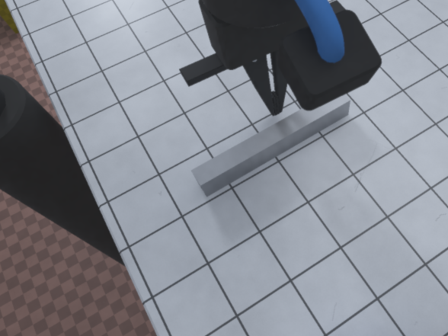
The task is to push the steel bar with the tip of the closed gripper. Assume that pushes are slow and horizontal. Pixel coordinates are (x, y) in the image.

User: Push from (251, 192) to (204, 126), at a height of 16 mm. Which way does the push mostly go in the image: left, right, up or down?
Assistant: up

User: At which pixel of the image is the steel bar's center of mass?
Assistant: (275, 140)

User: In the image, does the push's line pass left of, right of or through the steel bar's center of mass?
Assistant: Left of it

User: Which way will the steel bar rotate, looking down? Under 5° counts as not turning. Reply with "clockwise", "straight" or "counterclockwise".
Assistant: clockwise
